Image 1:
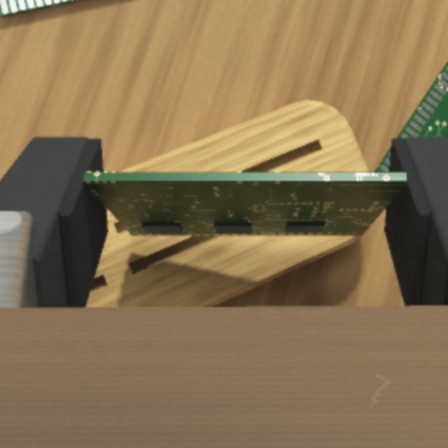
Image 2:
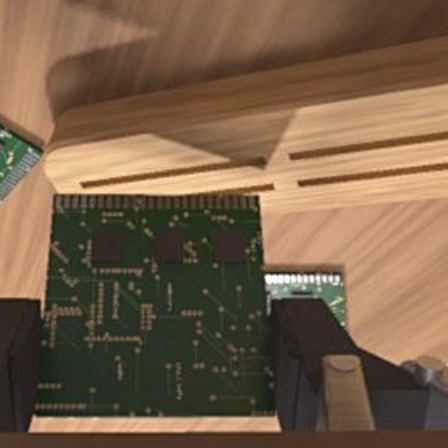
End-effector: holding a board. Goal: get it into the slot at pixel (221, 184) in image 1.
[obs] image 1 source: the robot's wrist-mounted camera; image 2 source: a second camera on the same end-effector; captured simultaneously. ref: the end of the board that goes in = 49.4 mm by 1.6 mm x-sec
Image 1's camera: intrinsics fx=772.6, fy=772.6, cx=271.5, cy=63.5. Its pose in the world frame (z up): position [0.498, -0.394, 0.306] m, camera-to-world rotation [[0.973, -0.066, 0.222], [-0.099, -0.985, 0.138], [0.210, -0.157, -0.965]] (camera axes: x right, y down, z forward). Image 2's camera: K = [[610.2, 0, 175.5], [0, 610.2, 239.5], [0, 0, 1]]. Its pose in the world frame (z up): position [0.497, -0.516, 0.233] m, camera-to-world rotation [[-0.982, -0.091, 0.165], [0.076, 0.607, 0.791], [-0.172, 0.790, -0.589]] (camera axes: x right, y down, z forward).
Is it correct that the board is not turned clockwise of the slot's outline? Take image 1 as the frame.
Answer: No
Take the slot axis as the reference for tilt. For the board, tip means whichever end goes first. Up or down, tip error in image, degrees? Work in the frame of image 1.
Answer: Down 12°
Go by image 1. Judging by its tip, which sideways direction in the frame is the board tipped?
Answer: Right
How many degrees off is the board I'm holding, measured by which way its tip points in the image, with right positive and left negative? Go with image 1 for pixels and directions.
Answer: 10°
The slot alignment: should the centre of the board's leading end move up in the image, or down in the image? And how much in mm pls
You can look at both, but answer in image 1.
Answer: Up, 10 mm
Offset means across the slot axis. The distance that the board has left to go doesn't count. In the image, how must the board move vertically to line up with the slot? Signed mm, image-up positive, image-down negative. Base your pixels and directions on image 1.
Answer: +10 mm
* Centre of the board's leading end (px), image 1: [247, 232]
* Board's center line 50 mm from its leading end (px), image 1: [246, 179]
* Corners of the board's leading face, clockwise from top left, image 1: [135, 228], [359, 228], [360, 235], [134, 236]
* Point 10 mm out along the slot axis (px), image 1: [228, 184]
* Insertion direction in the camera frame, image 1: [-0.21, 0.16, 0.97]
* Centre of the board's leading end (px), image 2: [156, 195]
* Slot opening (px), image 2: [179, 198]
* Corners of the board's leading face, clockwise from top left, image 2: [55, 193], [257, 194], [256, 197], [56, 196]
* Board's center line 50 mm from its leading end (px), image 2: [155, 407]
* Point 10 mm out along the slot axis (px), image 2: [173, 227]
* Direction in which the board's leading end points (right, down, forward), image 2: [-0.01, -0.91, 0.41]
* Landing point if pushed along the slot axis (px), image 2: [163, 169]
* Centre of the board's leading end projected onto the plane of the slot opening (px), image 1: [240, 230]
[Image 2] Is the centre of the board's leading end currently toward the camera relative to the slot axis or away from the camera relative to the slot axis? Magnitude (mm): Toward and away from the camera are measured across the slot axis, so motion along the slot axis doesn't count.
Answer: Toward, 9 mm
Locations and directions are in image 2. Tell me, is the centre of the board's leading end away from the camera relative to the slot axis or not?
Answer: No
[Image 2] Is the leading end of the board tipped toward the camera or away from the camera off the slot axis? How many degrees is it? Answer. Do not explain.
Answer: Toward, 11 degrees
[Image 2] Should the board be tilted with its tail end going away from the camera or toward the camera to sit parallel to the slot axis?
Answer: Toward
